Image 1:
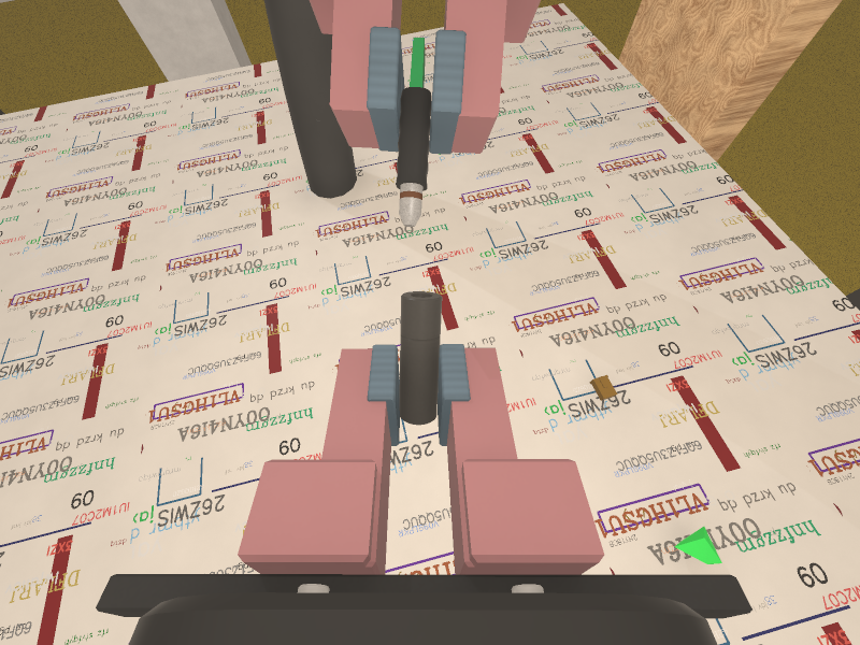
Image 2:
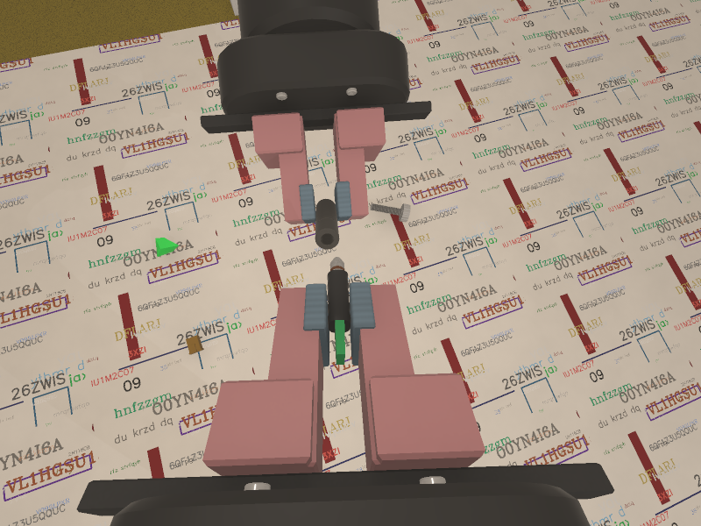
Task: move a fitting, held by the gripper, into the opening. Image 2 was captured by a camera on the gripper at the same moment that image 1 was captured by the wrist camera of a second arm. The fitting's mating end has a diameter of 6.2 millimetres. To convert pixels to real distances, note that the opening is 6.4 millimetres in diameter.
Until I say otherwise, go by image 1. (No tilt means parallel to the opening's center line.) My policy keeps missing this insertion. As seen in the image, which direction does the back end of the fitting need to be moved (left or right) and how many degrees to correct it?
Left, 1.8 degrees

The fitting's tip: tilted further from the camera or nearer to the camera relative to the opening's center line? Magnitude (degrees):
Nearer, 11.7 degrees

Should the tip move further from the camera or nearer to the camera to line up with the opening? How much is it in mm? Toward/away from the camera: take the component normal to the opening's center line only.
Further, 0.5 mm

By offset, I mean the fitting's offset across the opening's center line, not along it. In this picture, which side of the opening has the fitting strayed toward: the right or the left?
It has strayed toward the left.

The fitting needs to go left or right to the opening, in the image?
Right
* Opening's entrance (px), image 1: (421, 295)
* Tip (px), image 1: (409, 225)
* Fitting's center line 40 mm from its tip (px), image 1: (417, 74)
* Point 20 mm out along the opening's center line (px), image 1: (423, 224)
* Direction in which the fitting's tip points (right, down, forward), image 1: [-0.06, 1.00, 0.07]
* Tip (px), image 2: (337, 259)
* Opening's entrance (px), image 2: (327, 239)
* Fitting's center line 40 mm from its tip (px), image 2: (339, 340)
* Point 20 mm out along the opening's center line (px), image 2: (328, 261)
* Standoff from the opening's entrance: 19.5 mm
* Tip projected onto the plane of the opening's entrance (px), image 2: (335, 238)
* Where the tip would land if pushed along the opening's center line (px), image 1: (408, 295)

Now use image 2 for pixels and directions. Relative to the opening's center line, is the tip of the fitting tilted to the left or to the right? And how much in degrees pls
Right, 1.8 degrees

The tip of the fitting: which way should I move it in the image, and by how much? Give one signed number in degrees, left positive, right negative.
1.8°

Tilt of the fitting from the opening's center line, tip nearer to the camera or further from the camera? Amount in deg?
Nearer, 11.7 degrees
